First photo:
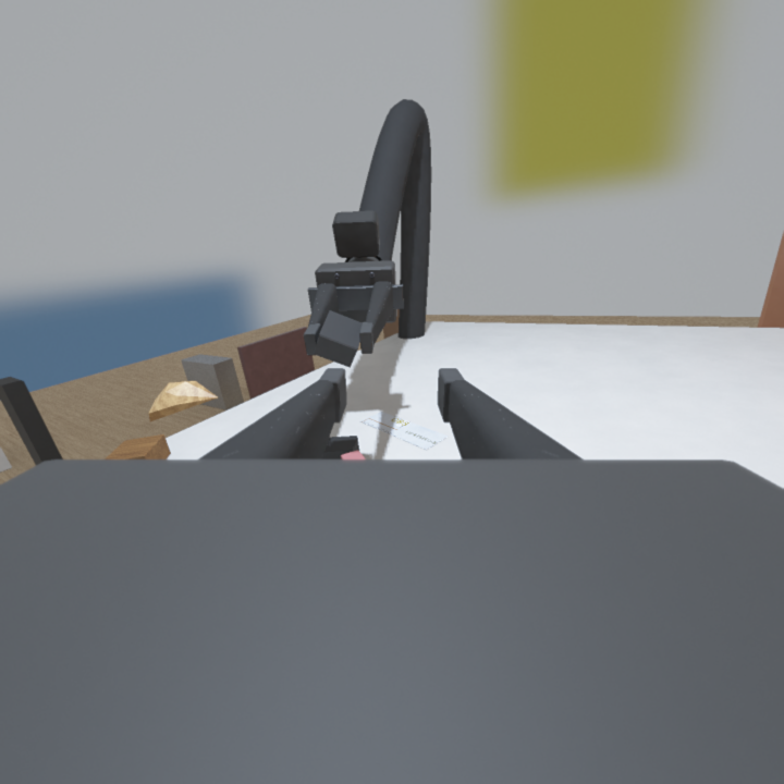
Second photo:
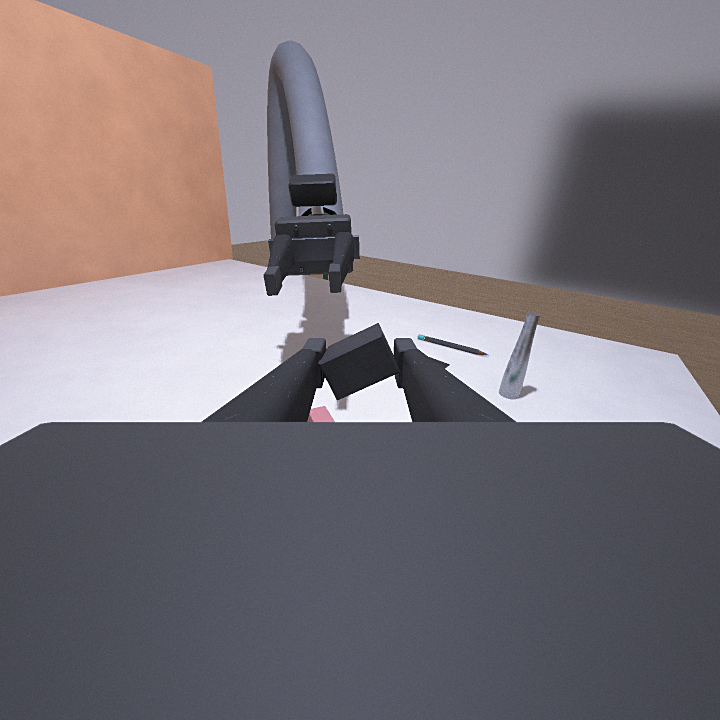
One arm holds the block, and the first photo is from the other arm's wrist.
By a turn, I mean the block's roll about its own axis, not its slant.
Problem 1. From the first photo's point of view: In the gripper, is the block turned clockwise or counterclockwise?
clockwise
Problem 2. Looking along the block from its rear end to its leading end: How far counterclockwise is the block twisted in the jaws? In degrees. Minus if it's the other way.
+25.4
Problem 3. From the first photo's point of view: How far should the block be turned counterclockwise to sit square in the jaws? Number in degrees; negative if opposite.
+25.4
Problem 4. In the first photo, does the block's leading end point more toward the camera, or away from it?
toward
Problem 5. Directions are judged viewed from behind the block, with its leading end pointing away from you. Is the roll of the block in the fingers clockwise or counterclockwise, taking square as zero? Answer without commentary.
counterclockwise
